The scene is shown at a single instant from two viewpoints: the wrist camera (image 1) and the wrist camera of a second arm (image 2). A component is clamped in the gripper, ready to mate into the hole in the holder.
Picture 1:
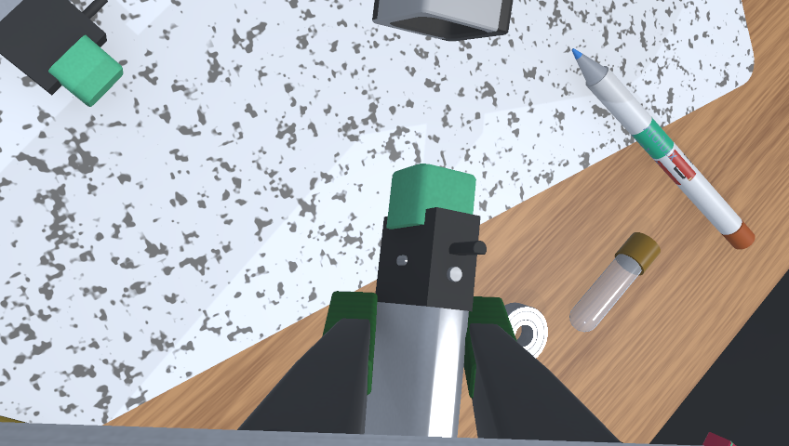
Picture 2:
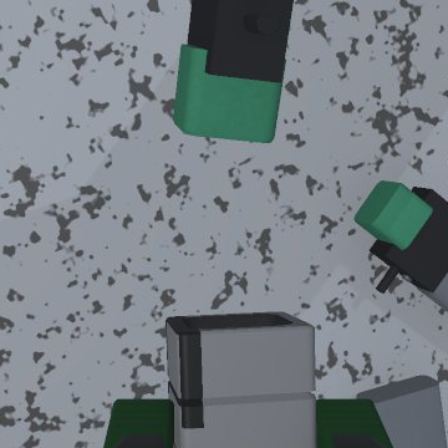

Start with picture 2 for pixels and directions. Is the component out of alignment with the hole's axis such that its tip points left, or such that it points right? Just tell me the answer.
left
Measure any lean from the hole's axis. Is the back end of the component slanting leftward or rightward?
It slants rightward.
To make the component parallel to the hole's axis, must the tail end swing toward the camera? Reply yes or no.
no
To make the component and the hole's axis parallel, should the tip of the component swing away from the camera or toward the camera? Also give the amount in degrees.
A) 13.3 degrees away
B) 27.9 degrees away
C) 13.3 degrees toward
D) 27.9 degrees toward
C
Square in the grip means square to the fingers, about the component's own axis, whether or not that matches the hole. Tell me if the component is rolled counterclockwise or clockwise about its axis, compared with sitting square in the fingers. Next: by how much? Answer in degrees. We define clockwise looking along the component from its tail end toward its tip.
clockwise, 27.2 degrees
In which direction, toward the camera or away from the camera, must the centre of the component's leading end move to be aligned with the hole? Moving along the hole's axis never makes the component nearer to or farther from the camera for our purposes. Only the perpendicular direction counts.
away
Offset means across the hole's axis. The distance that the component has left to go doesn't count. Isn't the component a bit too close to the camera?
Yes
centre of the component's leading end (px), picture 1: [433, 174]
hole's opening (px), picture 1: [438, 28]
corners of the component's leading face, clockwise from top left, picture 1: [391, 172], [422, 162], [478, 175], [443, 184]
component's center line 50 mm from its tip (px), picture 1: [408, 422]
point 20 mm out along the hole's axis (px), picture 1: [424, 127]
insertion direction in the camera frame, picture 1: [0.13, -0.98, -0.14]
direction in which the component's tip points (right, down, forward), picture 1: [0.11, -0.98, 0.14]
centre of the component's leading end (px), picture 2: [221, 132]
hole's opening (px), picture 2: [235, 320]
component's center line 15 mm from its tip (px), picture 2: [235, 29]
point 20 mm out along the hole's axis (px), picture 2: [231, 194]
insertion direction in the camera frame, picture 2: [0.03, 0.99, 0.10]
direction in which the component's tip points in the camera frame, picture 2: [-0.12, 0.94, 0.33]
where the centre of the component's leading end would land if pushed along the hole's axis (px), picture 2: [227, 323]
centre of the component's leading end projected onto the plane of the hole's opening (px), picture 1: [453, 29]
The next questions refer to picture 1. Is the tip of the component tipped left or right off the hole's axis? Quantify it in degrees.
left, 1.8 degrees
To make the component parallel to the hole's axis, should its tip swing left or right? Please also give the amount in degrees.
right, 1.8 degrees
